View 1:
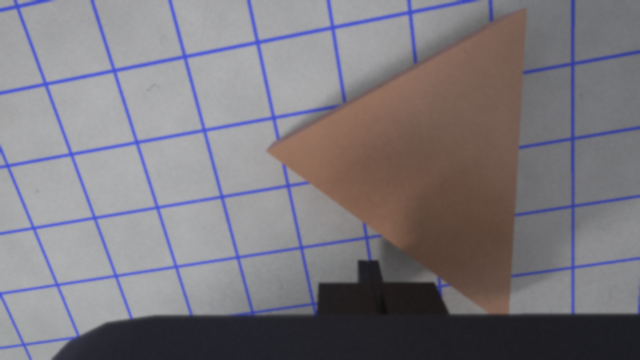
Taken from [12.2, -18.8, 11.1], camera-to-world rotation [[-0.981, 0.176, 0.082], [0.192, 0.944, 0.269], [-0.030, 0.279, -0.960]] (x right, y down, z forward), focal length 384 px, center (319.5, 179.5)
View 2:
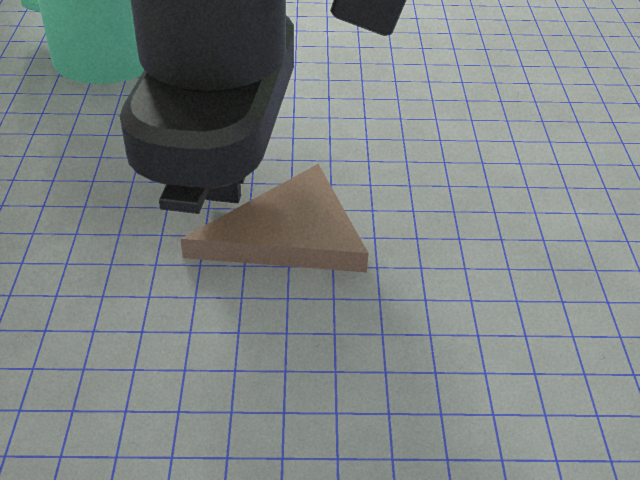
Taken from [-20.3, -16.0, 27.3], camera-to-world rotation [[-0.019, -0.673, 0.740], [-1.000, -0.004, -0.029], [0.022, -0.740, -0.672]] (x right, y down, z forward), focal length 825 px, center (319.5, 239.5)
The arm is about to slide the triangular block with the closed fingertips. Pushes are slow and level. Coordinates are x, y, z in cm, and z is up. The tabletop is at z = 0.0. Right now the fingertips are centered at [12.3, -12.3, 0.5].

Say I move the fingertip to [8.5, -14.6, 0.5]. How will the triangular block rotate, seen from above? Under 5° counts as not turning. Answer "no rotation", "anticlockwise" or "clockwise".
anticlockwise

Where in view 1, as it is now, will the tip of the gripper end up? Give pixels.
[485, 193]

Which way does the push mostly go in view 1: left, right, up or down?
right

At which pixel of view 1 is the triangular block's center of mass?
[427, 168]
